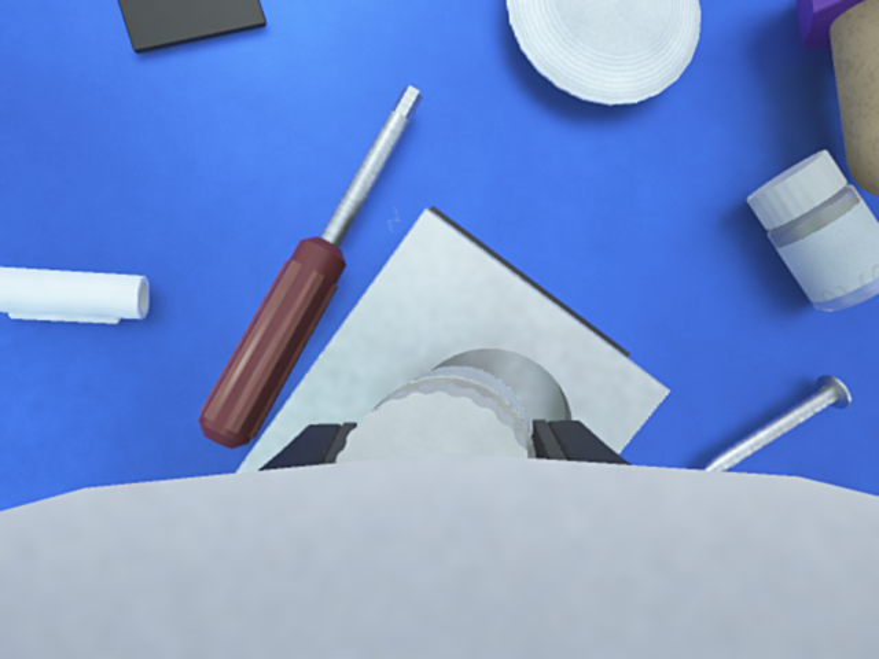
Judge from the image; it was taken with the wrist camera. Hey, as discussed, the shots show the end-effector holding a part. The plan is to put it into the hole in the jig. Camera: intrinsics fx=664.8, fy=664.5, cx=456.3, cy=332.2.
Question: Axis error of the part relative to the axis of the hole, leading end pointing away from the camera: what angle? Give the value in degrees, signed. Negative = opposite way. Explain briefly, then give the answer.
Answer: Leading end at (459, 436)
10 mm back along its center line: (454, 445)
If it were straight, that would be at (458, 453)
The difference has a component of 7.7 px towards the camera
At about 5.21 px/mm, that's 7.7 / 5.21 = 1.5 mm
Its rear end leans asin(1.5 / 10) = 9° that way, so its leading end points away from the camera
Answer: 9
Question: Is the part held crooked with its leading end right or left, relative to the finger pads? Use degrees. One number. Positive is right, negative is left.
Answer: 6
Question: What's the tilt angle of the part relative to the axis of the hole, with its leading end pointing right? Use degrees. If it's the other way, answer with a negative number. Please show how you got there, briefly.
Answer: Leading end at (459, 436)
10 mm back along its center line: (454, 445)
If it were straight, that would be at (458, 453)
The difference has a component of 3.5 px left
At about 5.42 px/mm, that's 3.5 / 5.42 = 0.6 mm
Its rear end leans asin(0.6 / 10) = 3° that way, so its leading end points right
Answer: 3
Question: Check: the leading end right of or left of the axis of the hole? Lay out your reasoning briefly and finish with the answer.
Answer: Leading end at (459, 436), hole at (488, 431)
Gap along the axis ≈ 2.1 mm
Pushed straight in, it lands at (459, 433)
Its miss has a component of 29.4 px left
Scale that way ≈ 4.94 px/mm
Offset = 29.4 / 4.94 = 6.0 mm
Answer: left
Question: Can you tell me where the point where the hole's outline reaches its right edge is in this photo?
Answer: (572, 426)
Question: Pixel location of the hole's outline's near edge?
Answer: (483, 348)
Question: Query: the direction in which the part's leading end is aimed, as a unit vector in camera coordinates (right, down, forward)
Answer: [0.08, -0.01, 1.00]
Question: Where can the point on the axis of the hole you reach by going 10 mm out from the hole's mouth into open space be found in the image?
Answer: (490, 447)
